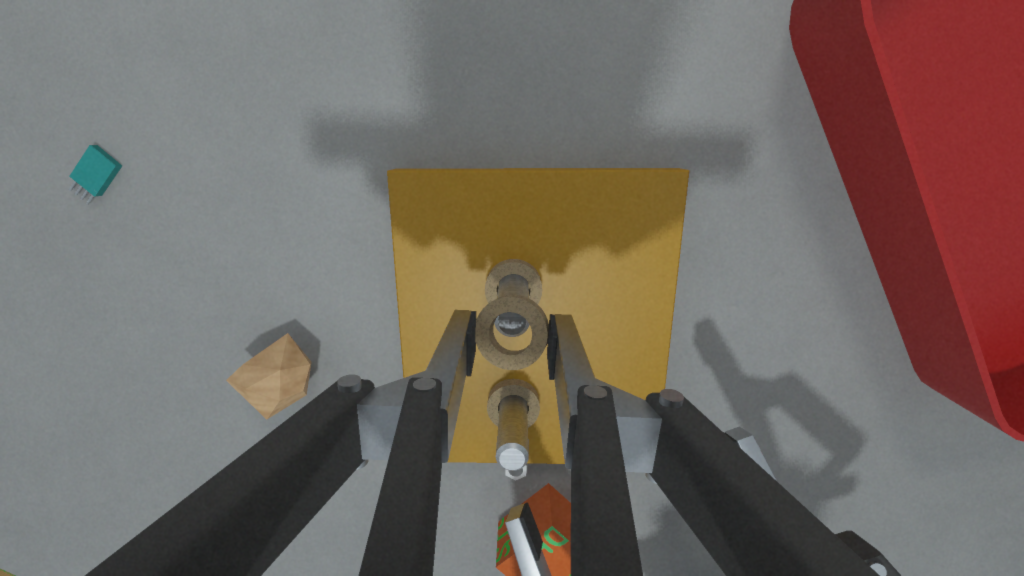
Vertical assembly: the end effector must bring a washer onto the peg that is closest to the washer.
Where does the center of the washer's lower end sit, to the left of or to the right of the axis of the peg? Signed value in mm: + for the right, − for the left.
+0.7

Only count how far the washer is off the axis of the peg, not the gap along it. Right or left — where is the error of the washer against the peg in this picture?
Right

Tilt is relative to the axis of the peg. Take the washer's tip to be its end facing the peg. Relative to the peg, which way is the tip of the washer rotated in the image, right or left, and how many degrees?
Right, 10.7 degrees

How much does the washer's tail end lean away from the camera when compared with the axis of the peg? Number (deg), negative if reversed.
-10.6

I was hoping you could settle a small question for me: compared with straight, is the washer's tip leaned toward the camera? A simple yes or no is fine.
No

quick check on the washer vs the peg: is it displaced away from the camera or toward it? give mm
away from the camera, 0.6 mm
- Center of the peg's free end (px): (512, 321)
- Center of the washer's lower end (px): (513, 330)
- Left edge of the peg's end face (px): (497, 321)
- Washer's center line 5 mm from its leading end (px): (510, 333)
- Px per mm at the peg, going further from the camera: 3.1
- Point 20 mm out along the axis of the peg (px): (510, 349)
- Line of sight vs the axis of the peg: 21.5°
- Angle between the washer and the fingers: 17.6°
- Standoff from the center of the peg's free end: 5.0 mm
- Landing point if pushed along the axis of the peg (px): (514, 323)
